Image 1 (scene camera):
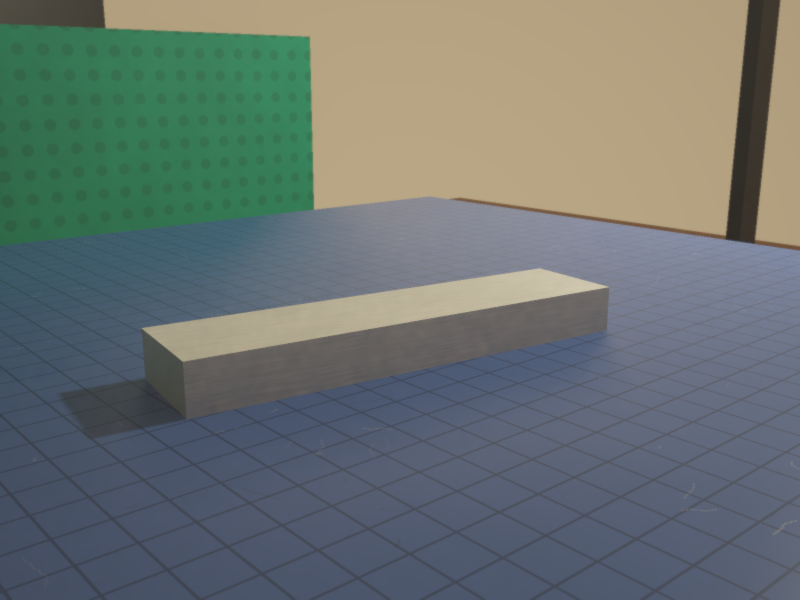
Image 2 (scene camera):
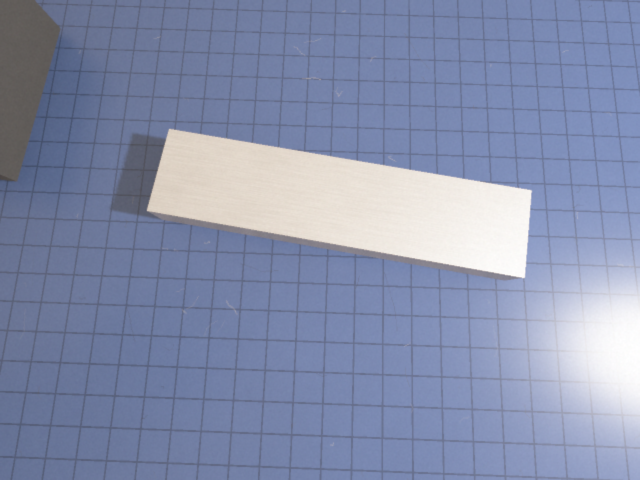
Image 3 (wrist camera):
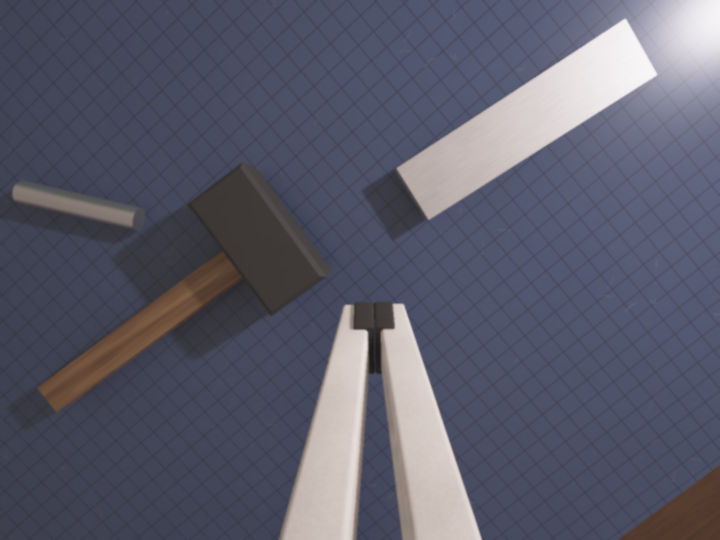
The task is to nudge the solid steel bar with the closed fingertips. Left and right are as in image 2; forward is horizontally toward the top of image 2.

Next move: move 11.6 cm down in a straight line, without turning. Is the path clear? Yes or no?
Yes
